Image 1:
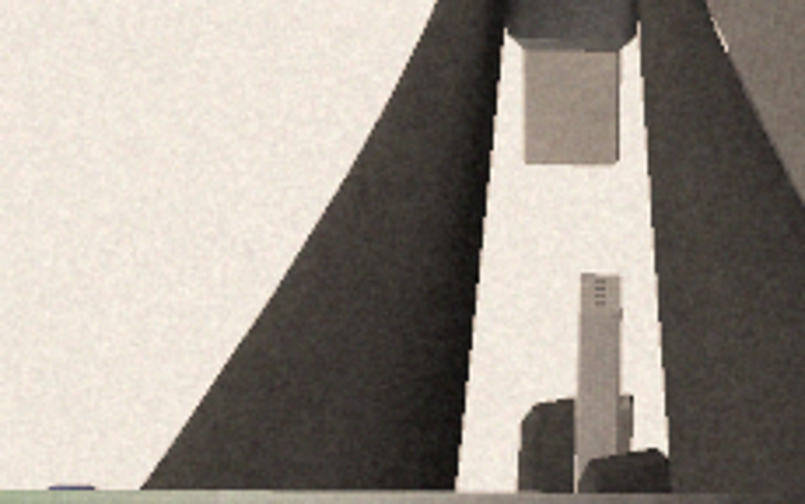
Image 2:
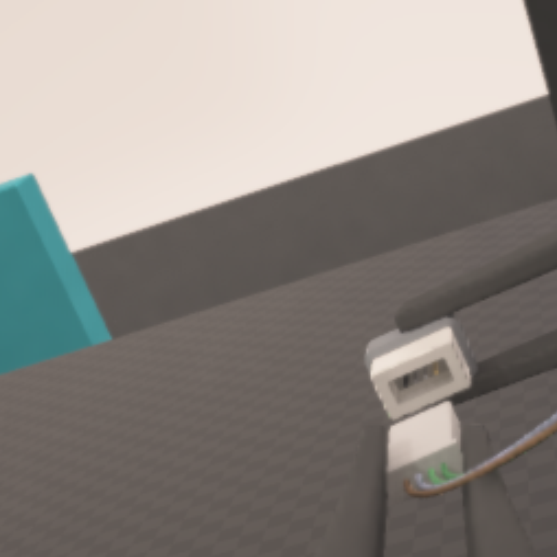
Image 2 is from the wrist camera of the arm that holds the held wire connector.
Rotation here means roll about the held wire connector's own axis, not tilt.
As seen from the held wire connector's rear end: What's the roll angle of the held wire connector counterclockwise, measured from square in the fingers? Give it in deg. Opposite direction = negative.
24

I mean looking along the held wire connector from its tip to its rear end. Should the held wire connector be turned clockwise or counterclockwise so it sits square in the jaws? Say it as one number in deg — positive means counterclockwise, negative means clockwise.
24
